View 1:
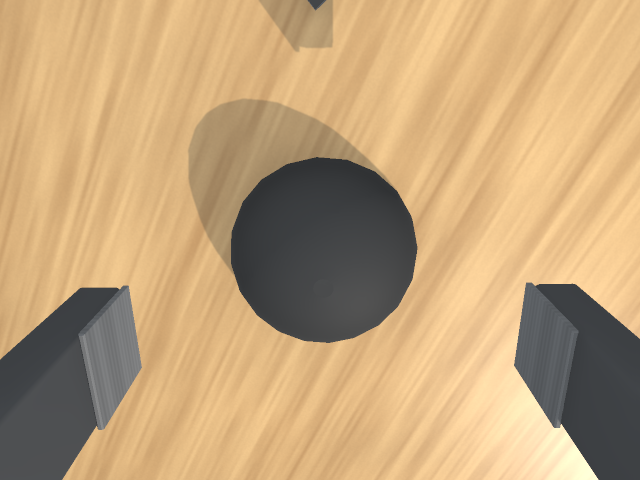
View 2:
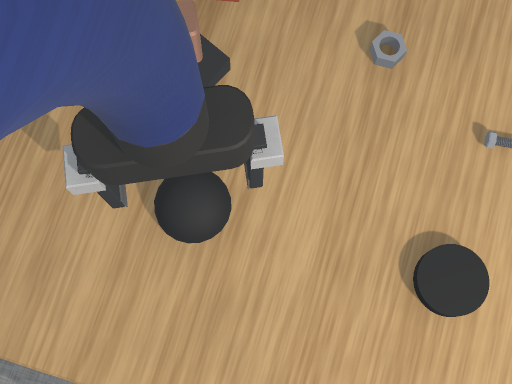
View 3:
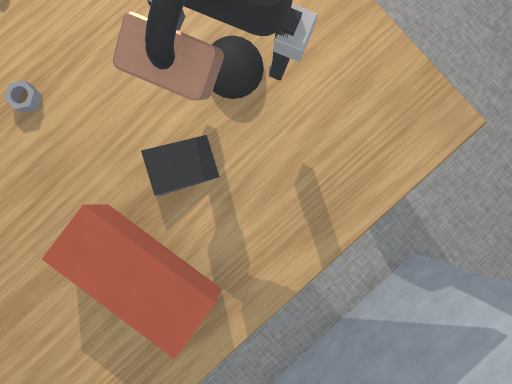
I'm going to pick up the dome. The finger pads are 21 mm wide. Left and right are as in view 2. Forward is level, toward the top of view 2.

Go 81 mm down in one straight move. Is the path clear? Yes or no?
No
